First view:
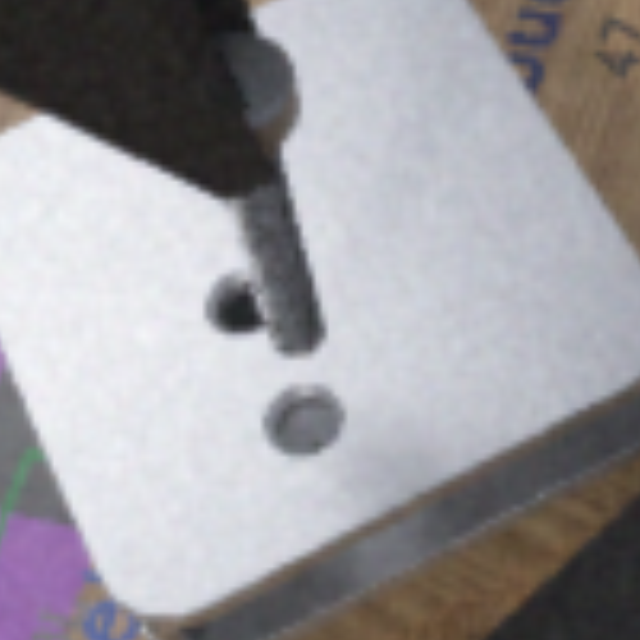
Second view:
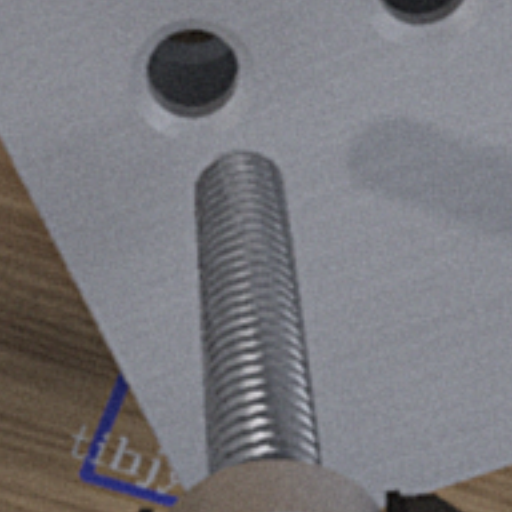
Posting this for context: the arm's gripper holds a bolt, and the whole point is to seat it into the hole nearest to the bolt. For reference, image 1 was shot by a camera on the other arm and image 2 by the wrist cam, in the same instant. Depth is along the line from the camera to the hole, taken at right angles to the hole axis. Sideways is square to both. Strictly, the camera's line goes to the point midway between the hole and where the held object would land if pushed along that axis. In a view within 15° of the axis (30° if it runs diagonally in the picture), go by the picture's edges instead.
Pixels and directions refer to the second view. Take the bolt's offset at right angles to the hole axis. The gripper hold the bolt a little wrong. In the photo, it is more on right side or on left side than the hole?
Right side

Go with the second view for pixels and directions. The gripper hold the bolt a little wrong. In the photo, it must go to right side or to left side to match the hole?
Left side

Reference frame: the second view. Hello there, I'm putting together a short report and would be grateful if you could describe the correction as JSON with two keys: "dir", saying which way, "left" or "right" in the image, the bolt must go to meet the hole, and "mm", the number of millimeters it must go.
{"dir": "left", "mm": 5}

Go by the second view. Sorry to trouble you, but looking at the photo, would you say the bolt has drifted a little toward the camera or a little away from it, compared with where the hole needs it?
away

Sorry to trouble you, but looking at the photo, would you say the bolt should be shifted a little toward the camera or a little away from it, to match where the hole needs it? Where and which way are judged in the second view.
toward

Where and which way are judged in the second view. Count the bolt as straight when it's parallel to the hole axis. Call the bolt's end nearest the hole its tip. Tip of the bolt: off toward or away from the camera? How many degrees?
Toward, 3.5°

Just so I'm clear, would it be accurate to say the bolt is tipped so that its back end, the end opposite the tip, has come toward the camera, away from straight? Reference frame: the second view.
No

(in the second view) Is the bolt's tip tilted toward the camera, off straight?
Yes.
